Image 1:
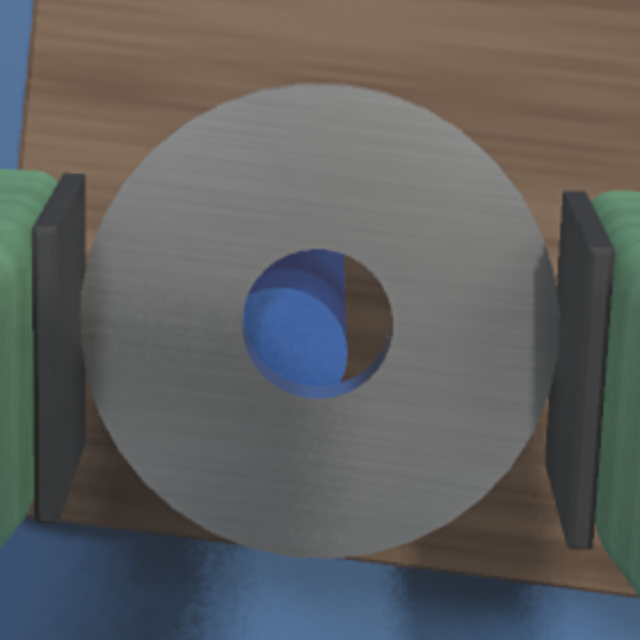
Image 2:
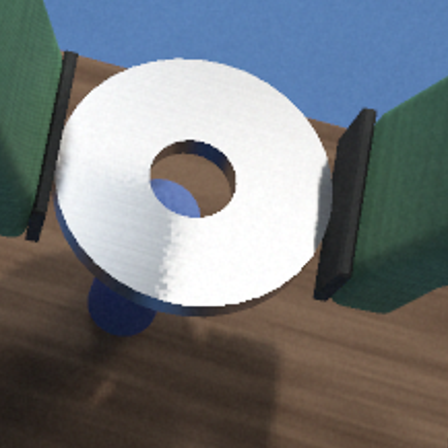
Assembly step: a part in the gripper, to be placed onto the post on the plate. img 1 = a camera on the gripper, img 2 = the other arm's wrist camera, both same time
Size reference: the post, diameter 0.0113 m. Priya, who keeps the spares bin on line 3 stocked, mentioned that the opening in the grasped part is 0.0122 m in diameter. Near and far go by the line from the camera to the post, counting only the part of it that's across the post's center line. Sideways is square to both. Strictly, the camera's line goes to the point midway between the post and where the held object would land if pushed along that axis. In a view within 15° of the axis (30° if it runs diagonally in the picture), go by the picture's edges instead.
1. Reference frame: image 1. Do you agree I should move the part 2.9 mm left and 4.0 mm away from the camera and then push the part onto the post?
No. Tilt the part's rear end 4° away from the camera, pivoting on its leading end. Then make that move, and push it straight on.

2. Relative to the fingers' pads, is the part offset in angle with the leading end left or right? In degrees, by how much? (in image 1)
0°

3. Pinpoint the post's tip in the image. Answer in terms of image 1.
[280, 353]

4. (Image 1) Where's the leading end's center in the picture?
[317, 314]

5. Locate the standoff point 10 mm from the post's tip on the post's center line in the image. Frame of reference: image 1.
[276, 388]

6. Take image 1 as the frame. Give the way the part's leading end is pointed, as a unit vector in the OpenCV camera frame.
[0.07, -0.07, 0.99]

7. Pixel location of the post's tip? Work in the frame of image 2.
[160, 215]

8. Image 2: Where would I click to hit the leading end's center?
[187, 191]

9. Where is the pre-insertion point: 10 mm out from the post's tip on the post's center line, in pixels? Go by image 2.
[171, 190]

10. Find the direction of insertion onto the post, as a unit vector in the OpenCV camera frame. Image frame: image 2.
[0.05, 0.37, 0.93]

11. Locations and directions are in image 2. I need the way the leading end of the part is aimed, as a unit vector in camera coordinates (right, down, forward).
[0.03, 0.43, 0.90]

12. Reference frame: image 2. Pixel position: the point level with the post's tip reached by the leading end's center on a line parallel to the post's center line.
[185, 195]

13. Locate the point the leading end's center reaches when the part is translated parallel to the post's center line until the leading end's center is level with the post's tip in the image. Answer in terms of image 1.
[317, 309]

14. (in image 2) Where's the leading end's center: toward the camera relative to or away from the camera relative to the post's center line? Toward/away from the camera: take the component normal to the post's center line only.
away

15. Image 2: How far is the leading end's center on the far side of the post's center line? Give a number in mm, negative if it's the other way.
+4.5
